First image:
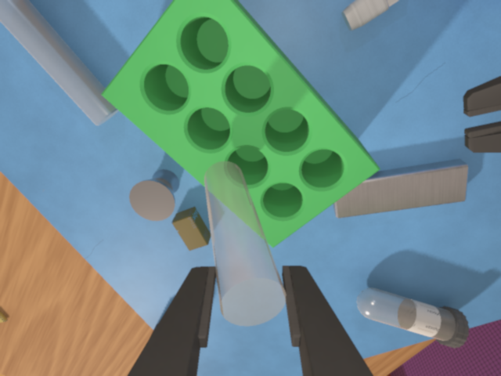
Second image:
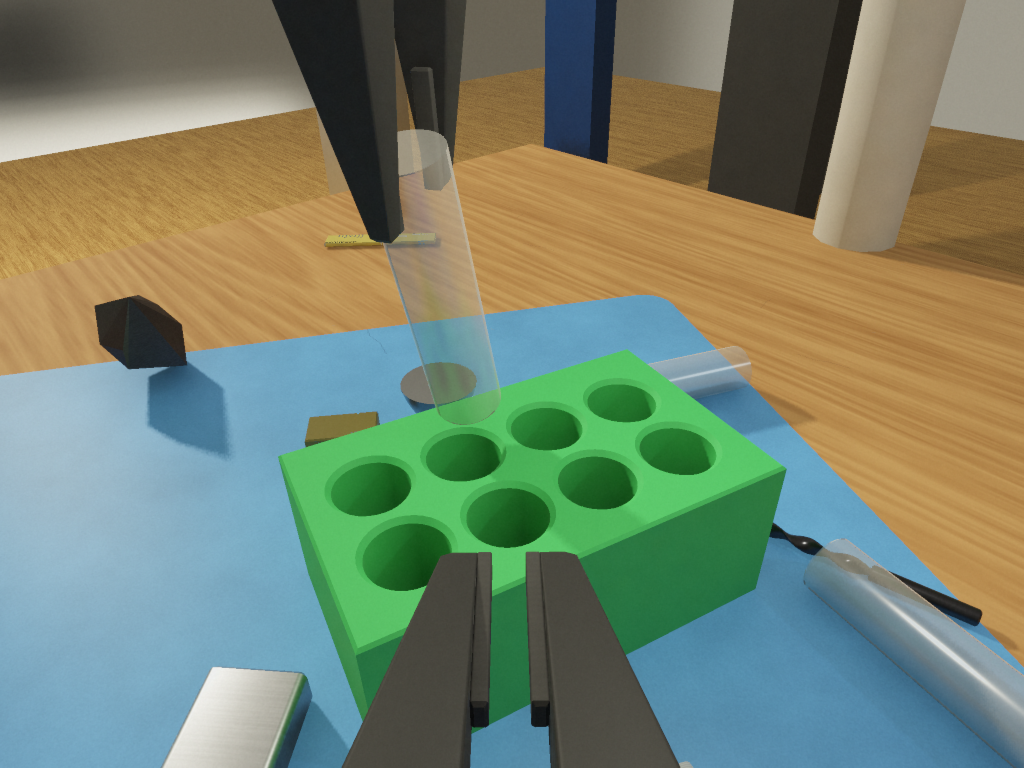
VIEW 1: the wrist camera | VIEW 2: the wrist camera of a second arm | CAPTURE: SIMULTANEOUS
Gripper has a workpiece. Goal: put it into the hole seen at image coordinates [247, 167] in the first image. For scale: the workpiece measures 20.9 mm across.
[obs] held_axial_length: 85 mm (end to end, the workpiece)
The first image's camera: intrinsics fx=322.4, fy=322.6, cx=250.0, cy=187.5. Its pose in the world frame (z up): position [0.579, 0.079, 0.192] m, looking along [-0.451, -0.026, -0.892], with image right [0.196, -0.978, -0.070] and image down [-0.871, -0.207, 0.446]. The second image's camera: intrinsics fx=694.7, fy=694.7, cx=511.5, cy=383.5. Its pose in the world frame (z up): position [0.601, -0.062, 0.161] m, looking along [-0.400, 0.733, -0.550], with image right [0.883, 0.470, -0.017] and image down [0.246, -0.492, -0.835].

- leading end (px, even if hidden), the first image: (223, 178)
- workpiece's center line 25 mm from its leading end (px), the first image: (229, 202)
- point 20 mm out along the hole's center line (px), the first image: (244, 182)
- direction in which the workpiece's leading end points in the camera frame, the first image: [-0.18, -0.48, 0.86]
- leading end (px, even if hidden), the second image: (468, 401)
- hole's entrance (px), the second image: (463, 452)
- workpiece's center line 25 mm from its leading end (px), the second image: (453, 343)
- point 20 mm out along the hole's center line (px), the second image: (459, 399)
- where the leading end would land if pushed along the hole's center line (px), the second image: (470, 429)
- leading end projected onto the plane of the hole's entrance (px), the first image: (226, 170)
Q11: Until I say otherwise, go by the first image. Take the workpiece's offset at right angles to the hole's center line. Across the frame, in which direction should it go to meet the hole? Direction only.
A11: right
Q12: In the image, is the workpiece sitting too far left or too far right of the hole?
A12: Left
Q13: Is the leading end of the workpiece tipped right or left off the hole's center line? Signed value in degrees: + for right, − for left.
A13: -14.7
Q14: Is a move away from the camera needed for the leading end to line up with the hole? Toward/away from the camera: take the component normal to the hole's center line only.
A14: no
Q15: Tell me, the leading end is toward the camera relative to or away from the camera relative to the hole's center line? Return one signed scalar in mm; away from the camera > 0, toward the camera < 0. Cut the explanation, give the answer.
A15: +5
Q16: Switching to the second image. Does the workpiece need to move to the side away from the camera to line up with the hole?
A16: No
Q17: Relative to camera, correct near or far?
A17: Near
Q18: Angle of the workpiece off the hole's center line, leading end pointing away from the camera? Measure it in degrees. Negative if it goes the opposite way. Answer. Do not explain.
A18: +12.5
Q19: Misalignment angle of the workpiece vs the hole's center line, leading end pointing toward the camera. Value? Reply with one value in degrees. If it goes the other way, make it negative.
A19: -12.5
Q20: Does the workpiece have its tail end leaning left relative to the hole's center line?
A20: yes
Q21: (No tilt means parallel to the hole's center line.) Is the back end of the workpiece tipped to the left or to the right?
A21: left
